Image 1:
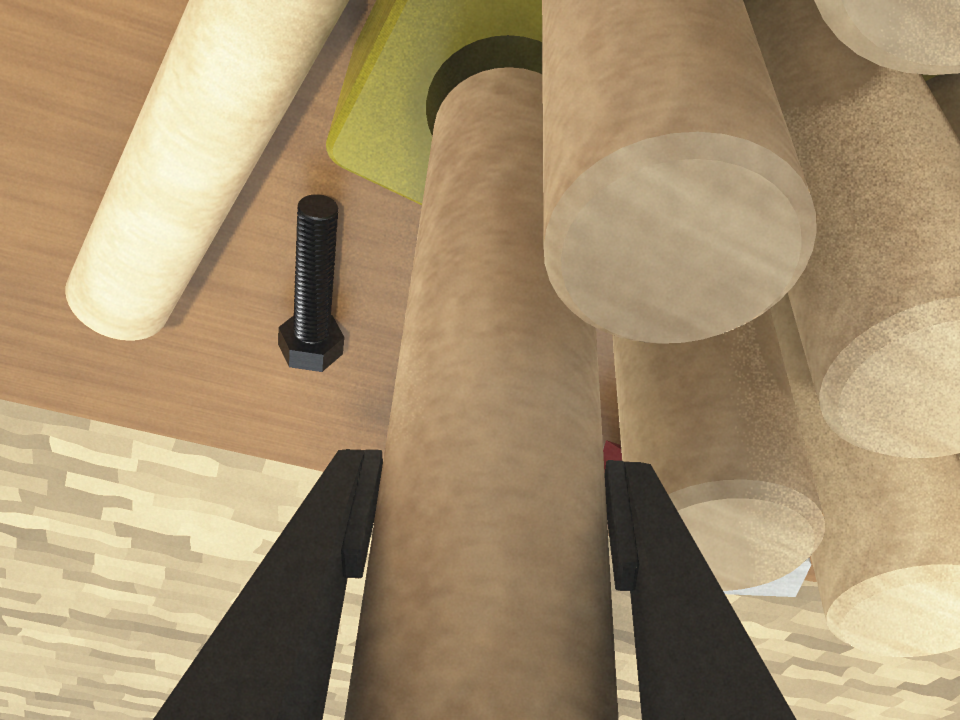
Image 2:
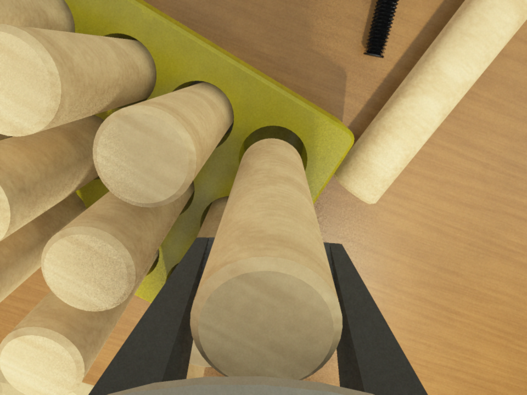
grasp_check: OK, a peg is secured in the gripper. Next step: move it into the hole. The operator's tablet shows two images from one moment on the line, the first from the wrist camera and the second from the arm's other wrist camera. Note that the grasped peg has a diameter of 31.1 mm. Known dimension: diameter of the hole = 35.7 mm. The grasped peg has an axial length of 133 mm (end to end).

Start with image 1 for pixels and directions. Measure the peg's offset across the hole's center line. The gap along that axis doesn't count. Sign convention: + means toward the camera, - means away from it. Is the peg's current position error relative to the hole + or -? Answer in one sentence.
The error is +.
